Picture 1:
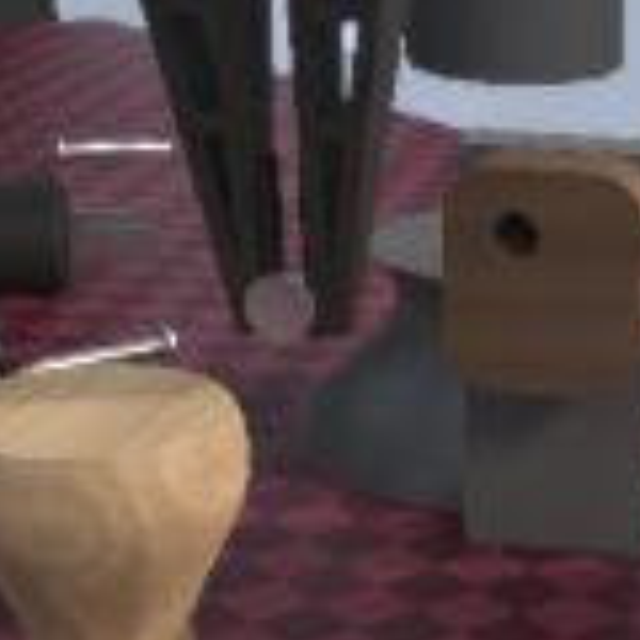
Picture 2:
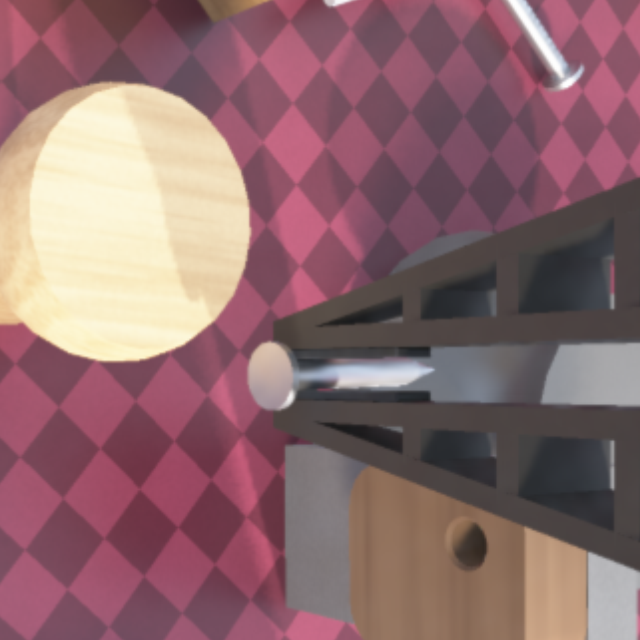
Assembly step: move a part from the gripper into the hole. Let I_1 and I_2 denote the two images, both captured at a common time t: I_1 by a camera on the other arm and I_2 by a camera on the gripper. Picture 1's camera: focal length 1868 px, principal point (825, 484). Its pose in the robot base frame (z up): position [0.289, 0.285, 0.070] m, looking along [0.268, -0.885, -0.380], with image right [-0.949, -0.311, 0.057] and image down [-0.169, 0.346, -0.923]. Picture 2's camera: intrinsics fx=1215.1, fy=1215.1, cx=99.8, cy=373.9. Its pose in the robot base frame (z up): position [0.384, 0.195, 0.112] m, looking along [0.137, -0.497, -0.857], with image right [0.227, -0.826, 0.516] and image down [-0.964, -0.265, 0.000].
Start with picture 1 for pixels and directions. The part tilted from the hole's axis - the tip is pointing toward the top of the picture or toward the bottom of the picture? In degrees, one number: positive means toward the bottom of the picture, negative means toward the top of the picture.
2
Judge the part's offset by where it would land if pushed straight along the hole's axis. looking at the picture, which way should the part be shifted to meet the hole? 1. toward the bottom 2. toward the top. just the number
2
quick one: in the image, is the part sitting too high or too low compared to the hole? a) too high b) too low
b
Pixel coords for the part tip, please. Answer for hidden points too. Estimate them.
(339, 254)
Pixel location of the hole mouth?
(513, 237)
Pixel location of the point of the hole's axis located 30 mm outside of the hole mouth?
(460, 306)
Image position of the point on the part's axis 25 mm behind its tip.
(281, 305)
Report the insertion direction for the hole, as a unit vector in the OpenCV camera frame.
[0.04, -0.38, 0.92]
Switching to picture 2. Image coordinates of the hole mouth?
(465, 543)
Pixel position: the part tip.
(431, 369)
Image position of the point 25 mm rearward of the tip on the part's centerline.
(278, 375)
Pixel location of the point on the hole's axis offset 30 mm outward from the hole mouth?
(274, 565)
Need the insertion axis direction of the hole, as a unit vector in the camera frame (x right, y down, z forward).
[0.86, -0.01, 0.52]
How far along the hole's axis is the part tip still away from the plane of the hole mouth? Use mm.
2.6 mm
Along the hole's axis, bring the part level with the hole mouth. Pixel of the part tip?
(446, 369)
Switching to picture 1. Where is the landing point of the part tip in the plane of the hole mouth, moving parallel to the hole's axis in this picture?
(345, 249)
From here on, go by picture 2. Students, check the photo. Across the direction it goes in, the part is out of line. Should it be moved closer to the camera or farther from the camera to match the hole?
Closer
